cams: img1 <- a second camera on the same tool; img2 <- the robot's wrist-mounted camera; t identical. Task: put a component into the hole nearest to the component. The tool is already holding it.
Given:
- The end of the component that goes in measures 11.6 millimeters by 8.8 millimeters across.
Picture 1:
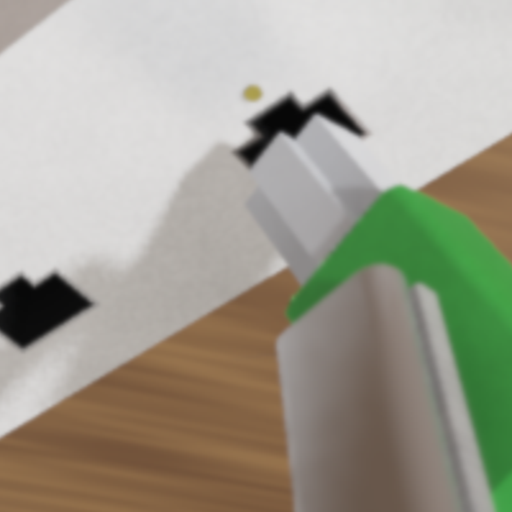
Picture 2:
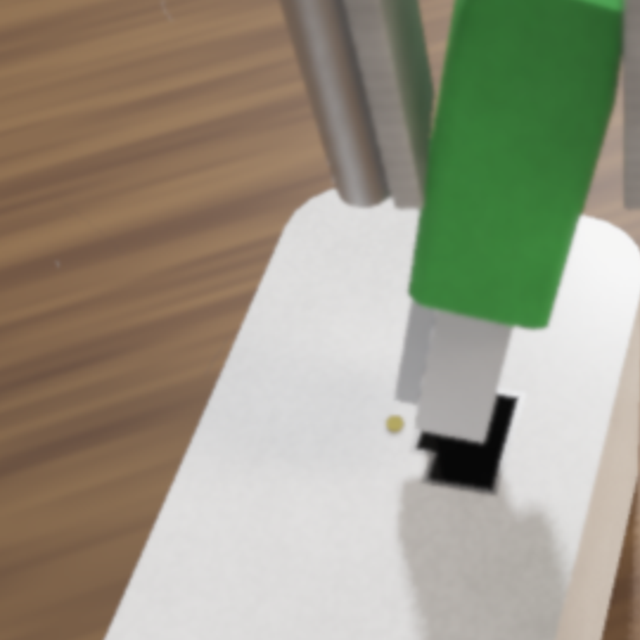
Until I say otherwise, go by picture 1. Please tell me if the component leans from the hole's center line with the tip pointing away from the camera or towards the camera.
towards

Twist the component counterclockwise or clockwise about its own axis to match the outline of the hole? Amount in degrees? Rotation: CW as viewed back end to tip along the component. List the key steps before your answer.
Across its tip, its midline runs from (264, 212) to (336, 125)
Matched to the hole, that would run from (258, 208) to (342, 129)
So it's rolled about 11° counterclockwise
Answer: clockwise, 11°

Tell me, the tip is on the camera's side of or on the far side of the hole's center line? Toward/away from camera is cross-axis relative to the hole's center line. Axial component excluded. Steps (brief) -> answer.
Picture 1: tip at (299, 169), hole at (301, 142)
Picture 2: tip at (452, 397), hole at (474, 437)
Let g be the gap along the axis, d the offset away from picture 1's camera, and s the offset to the right in picture 1
s ≈ -0.6 mm
In picture 1 it looks 2.6 mm out along the axis: 0.6 g + 0.8 d = 2.6
In picture 2 it looks 4.2 mm out along the axis: 0.58 g - 0.64 d + 0.49 s = 4.2
Solving: g = 6.2 mm, d = -1.4 mm
Answer: camera's side

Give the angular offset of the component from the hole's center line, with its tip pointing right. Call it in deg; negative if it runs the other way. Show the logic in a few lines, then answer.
Tip at (299, 169)
30 mm back along its center line: (467, 379)
If it were straight, that would be at (336, 397)
The difference has a component of 134.2 px right
At about 12.53 px/mm, that's 134.2 / 12.53 = 10.7 mm
Its back end leans asin(10.7 / 30) = 21° that way, so its tip points left
Answer: -21
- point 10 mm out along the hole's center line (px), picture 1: (311, 202)
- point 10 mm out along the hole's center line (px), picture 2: (461, 375)
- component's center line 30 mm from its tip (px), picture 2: (519, 101)
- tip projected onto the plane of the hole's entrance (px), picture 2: (460, 434)
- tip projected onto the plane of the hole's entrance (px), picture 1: (294, 133)
